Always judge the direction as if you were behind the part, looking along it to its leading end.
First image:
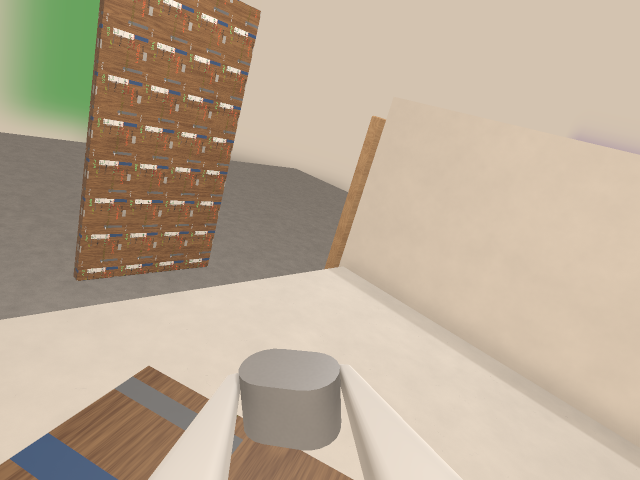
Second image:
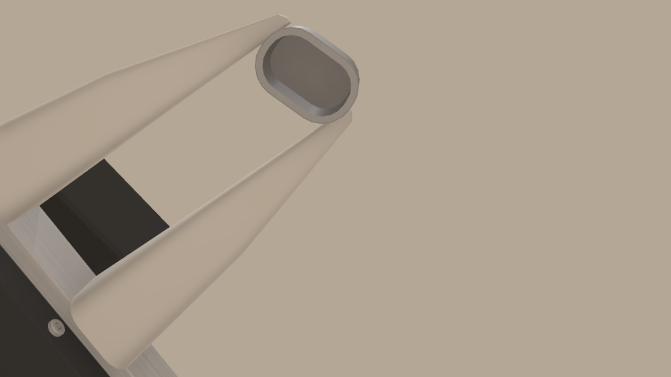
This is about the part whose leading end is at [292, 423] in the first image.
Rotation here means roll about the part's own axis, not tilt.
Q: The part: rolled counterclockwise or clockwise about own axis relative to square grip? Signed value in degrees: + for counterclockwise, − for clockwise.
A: -20
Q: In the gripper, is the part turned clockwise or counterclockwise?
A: clockwise
